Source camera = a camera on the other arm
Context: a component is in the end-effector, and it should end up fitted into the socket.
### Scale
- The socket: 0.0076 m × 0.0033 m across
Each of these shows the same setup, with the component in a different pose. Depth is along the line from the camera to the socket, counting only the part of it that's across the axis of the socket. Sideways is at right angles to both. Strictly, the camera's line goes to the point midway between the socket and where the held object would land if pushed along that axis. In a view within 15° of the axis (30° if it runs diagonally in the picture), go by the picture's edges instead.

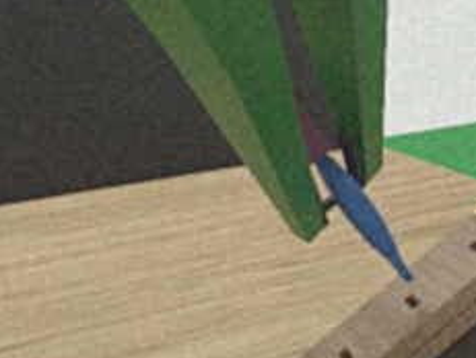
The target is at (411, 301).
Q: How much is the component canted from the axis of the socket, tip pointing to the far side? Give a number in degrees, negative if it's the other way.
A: -4

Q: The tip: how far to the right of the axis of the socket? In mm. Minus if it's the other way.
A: 3
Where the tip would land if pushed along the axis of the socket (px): (421, 298)

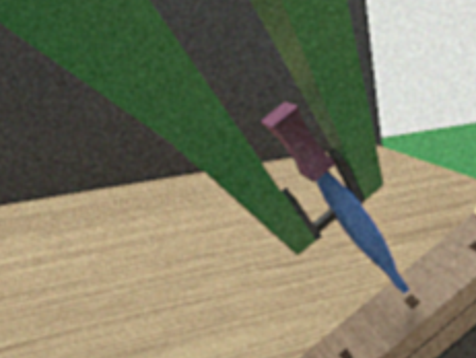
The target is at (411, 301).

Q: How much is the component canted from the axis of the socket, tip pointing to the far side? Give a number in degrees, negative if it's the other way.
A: 0

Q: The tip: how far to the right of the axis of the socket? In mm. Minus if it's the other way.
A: 0
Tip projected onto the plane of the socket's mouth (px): (411, 301)

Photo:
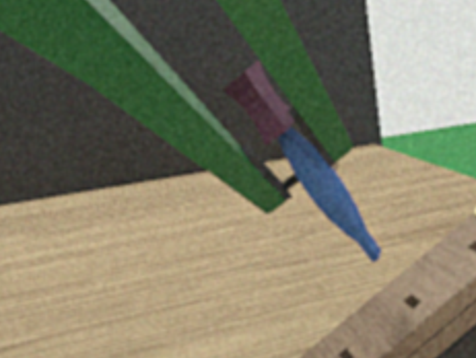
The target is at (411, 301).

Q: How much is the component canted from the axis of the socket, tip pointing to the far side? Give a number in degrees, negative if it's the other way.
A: -7

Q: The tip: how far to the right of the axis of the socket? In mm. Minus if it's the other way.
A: -1
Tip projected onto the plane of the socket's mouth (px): (402, 291)

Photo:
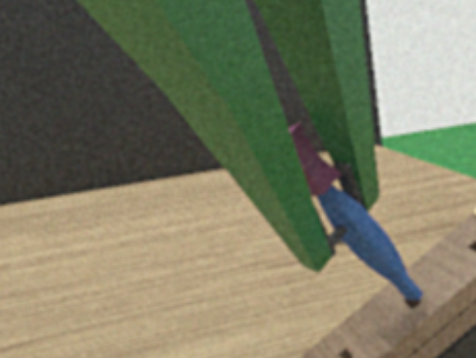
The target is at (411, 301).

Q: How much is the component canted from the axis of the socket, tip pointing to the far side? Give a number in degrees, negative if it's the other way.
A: -4

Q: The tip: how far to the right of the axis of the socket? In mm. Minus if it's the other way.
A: 2
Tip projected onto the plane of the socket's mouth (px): (415, 297)

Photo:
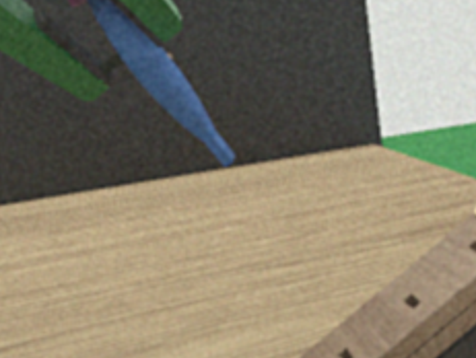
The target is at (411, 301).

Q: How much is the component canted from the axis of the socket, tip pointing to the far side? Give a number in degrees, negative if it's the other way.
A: 0

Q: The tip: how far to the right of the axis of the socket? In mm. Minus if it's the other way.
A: -17
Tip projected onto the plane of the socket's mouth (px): (353, 311)

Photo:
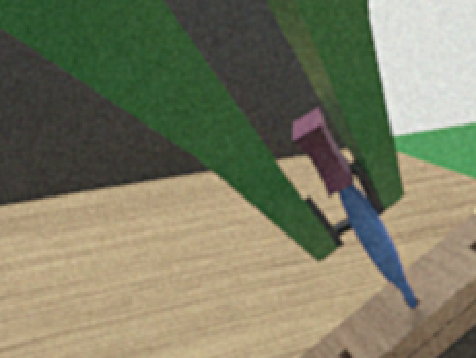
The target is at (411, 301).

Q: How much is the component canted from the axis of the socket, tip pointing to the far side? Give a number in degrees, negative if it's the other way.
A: 2

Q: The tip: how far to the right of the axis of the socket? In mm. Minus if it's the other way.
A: 0
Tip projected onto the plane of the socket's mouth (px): (414, 304)

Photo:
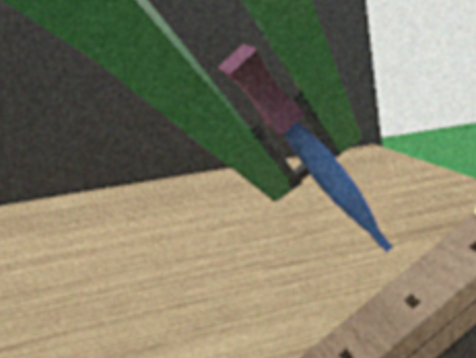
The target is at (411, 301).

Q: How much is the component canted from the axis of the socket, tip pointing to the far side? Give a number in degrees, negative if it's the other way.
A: 5

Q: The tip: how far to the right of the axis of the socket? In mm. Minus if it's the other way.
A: 3
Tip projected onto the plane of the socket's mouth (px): (419, 295)

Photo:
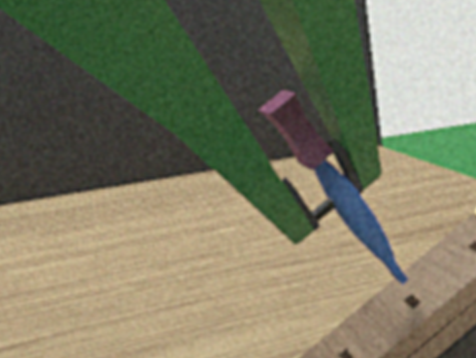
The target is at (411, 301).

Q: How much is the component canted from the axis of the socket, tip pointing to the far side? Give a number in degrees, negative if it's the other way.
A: 0

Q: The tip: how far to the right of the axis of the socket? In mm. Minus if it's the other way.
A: 1
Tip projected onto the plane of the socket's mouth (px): (413, 296)
